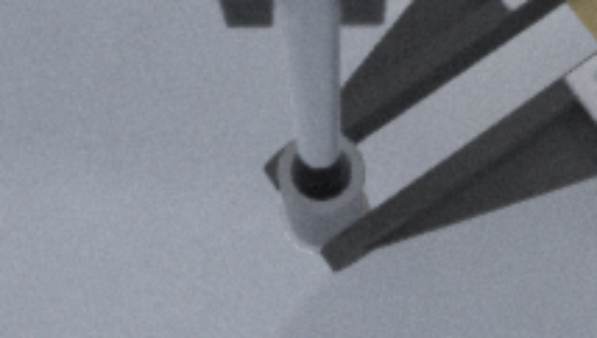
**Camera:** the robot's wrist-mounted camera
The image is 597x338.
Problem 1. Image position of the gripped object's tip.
(319, 146)
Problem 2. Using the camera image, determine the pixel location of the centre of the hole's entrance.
(321, 171)
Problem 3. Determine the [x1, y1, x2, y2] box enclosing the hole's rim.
[290, 141, 352, 201]
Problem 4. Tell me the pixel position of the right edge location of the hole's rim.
(352, 168)
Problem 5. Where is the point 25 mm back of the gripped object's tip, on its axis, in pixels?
(315, 97)
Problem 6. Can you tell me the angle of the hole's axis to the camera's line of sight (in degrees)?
16
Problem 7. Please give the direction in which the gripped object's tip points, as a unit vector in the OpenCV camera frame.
[0.00, 0.30, 0.96]
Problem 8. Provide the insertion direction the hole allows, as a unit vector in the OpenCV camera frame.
[0.00, 0.30, 0.96]
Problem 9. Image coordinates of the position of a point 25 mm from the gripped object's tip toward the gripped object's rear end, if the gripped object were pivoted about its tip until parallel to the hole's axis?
(315, 97)
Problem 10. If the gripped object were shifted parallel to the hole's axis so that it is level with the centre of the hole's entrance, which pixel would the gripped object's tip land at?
(321, 171)
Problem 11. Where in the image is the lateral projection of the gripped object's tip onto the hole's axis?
(319, 146)
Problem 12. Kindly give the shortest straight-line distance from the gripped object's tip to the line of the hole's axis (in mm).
0.0
